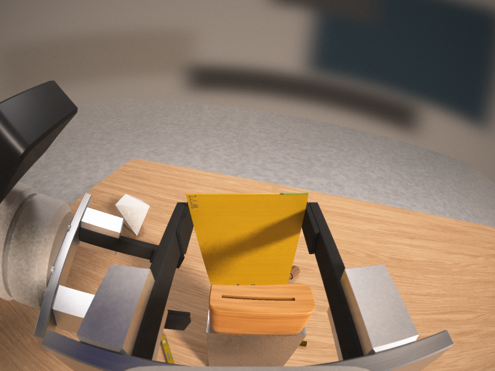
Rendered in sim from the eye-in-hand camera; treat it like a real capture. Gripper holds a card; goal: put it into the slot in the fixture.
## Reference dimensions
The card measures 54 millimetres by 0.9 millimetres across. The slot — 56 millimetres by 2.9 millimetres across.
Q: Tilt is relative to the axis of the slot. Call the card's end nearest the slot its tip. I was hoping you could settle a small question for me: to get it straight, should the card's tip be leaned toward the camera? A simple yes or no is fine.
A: Yes
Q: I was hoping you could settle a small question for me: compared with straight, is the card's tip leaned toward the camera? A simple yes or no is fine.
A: No
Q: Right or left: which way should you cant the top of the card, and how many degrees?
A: Right, 5 degrees
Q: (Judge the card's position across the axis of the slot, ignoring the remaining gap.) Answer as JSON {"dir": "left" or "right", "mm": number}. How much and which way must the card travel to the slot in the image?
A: {"dir": "right", "mm": 9}
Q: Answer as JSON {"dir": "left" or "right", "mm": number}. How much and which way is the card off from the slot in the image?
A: {"dir": "left", "mm": 9}
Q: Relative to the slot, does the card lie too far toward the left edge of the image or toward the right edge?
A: It lies too far toward the left edge.
